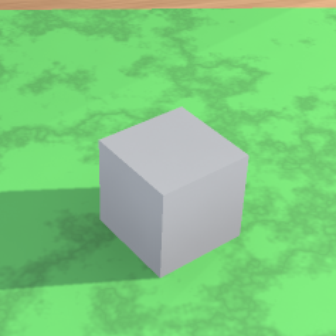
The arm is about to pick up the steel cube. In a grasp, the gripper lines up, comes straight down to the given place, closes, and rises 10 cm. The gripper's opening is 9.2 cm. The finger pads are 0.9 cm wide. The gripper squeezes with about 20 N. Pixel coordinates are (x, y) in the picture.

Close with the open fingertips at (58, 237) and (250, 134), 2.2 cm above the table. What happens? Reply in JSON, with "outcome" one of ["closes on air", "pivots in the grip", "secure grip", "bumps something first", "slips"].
{"outcome": "secure grip"}
